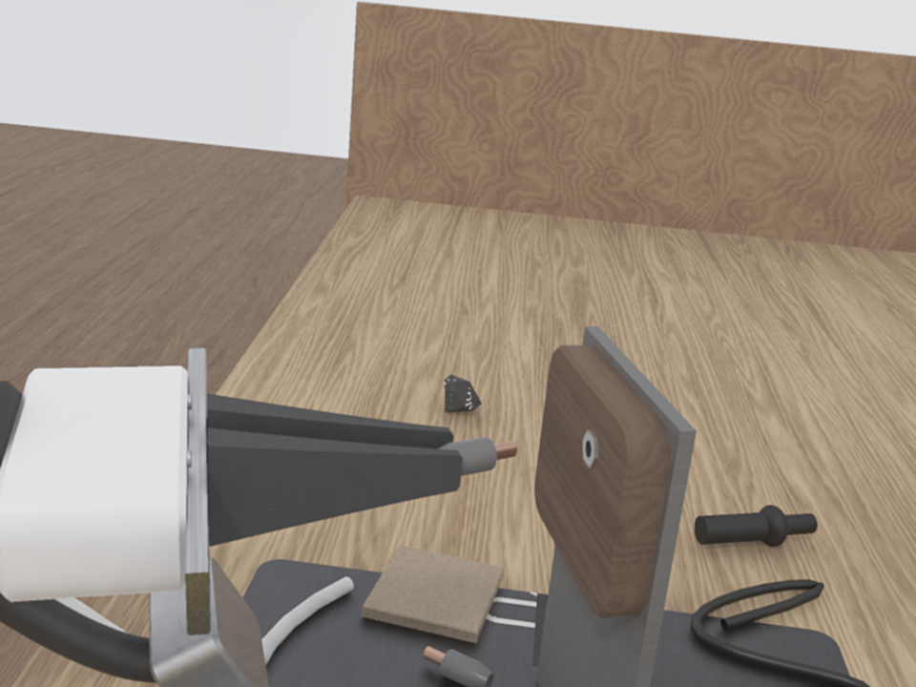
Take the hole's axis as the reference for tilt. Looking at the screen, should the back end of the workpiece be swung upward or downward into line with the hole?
upward

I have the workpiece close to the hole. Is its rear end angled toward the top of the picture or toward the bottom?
Bottom

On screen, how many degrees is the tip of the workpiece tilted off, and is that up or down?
8°, up

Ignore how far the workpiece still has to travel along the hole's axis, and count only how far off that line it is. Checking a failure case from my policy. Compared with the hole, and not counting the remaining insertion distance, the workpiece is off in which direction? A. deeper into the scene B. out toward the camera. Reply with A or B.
A

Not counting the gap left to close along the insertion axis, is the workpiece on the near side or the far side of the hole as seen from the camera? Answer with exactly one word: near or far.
far

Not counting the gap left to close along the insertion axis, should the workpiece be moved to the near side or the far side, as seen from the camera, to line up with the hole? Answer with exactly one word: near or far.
near

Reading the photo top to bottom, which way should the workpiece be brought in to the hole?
Toward the bottom

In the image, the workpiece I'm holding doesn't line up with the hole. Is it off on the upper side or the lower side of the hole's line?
upper

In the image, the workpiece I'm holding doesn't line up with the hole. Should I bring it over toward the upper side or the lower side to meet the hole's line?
lower

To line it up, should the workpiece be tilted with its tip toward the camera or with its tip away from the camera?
Tilt it 20° with its tip toward the camera.
